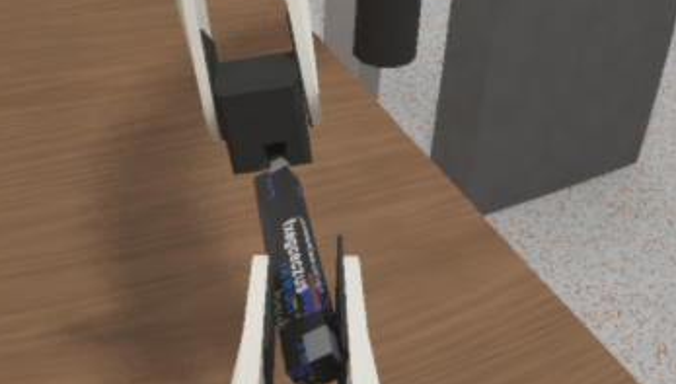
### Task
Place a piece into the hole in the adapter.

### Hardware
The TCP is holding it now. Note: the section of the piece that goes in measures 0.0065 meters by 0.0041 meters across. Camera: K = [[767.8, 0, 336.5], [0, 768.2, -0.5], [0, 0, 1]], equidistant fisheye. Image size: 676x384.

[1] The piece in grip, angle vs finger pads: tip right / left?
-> Left
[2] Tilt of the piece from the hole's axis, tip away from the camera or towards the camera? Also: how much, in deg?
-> Away, 1.4 degrees
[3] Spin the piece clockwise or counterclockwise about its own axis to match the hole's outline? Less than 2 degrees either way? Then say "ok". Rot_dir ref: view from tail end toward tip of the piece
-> Clockwise
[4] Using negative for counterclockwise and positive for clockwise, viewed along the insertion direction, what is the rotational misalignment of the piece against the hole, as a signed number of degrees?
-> -20.2°
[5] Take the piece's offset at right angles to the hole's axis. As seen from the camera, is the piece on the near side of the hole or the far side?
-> near
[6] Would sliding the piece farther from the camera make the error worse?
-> No
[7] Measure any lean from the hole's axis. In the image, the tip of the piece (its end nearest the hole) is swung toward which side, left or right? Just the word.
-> left
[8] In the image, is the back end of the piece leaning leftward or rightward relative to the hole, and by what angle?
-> Rightward, 4.3°
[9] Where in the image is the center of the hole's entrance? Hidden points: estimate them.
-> (275, 150)
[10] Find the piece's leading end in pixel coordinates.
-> (272, 160)
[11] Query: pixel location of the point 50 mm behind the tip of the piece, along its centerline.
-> (299, 287)
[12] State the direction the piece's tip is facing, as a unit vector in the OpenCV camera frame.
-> [-0.18, -0.33, 0.93]
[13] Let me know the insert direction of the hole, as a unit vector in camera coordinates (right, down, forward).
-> [-0.10, -0.35, 0.93]
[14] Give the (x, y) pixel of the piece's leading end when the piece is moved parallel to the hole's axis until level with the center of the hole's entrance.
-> (271, 138)
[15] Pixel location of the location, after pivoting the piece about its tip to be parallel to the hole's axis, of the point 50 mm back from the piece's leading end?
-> (280, 293)
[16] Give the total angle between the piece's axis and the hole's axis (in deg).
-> 4.5 degrees
